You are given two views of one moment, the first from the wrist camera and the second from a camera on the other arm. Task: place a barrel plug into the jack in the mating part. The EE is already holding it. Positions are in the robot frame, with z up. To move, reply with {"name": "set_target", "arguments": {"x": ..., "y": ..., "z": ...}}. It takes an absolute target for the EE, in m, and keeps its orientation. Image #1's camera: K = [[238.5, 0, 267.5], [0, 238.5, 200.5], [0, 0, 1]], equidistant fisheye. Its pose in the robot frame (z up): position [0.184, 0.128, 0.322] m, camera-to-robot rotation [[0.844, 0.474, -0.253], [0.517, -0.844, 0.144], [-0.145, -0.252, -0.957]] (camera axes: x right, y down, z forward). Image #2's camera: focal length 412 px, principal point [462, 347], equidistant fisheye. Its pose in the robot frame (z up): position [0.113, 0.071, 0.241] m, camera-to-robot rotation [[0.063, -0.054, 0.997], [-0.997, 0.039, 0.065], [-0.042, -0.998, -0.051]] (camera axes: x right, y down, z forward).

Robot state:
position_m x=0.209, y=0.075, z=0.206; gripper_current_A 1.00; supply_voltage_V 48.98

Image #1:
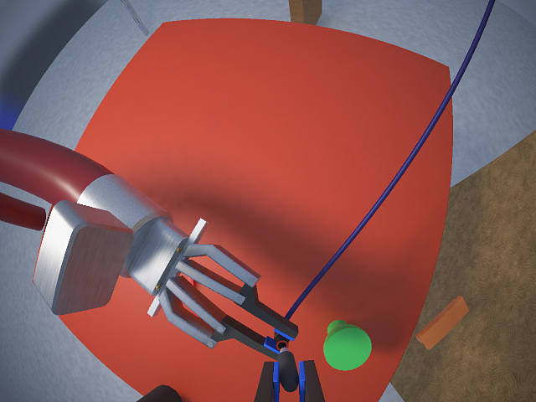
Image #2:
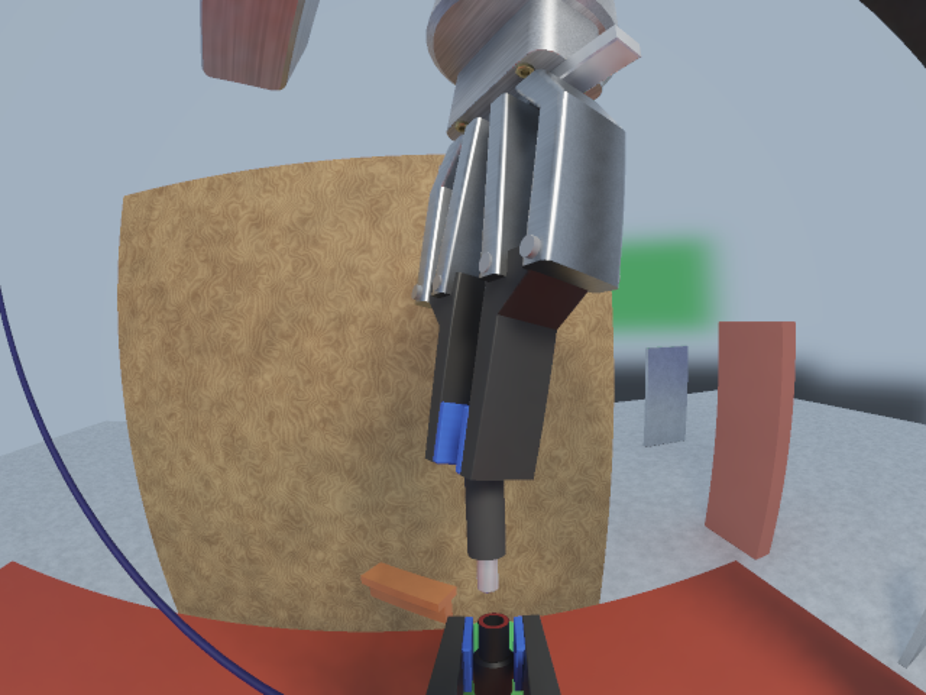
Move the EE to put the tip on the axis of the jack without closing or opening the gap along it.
{"name": "set_target", "arguments": {"x": 0.208, "y": 0.074, "z": 0.206}}
